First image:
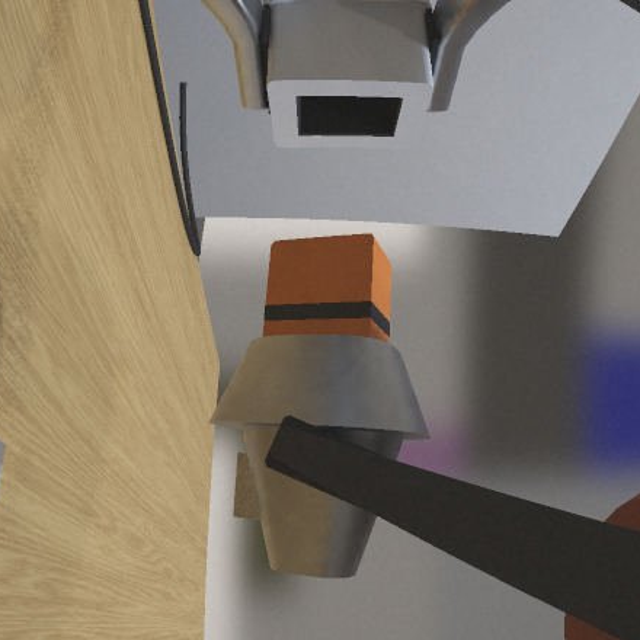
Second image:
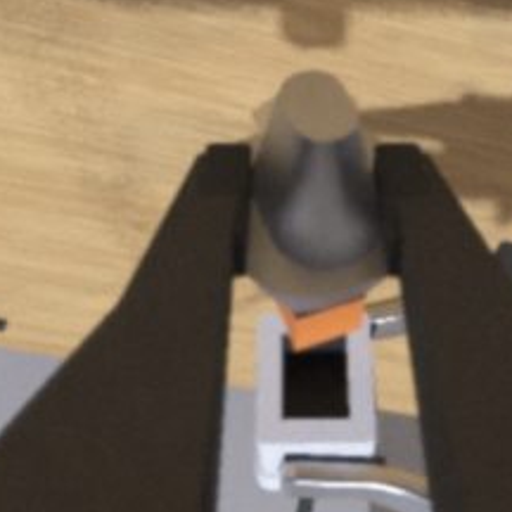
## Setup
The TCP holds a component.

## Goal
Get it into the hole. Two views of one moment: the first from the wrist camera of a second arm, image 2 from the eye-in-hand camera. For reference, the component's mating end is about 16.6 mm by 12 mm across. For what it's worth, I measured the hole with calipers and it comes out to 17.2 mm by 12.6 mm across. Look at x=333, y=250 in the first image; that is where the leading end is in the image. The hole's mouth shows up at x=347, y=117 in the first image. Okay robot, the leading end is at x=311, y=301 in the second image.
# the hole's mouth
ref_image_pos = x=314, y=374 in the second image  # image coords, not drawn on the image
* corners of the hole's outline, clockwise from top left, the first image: x=298, y=97, x=400, y=99, x=391, y=135, x=300, y=134
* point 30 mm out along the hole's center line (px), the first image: x=351, y=277
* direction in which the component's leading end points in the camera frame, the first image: [0.07, -0.98, 0.17]
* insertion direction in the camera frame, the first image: [0.00, -0.99, 0.13]
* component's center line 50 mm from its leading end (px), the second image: x=318, y=105
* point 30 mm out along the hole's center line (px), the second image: x=311, y=304
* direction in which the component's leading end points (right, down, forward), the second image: [0.00, 0.64, 0.77]
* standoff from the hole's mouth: 25.5 mm
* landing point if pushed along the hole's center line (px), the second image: x=314, y=361
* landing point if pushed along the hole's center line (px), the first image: x=332, y=117

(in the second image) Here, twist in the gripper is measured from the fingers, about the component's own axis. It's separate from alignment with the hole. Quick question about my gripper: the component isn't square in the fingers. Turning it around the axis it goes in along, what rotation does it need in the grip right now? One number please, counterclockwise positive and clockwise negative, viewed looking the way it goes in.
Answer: -20°

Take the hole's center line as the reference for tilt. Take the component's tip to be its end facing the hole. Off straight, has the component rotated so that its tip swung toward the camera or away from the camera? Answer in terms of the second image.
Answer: Toward the camera

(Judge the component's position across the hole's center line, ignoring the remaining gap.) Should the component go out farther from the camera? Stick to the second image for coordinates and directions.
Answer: No

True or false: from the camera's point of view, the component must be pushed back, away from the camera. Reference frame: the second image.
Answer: False

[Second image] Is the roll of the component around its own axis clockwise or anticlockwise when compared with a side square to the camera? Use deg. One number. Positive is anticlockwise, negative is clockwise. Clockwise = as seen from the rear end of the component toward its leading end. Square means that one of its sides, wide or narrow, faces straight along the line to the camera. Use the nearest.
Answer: +23

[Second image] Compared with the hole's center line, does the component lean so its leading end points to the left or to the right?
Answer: left

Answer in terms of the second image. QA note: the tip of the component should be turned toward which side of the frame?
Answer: Right

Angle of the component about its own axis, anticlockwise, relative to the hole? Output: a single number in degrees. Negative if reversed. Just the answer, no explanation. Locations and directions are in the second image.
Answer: +20

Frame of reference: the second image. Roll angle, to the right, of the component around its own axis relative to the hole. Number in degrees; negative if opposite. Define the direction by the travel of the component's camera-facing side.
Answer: +20

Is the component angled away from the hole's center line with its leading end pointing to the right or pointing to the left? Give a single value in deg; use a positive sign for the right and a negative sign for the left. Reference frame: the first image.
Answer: +4

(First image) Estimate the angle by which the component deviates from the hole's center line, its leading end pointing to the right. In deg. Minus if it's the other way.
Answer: +4
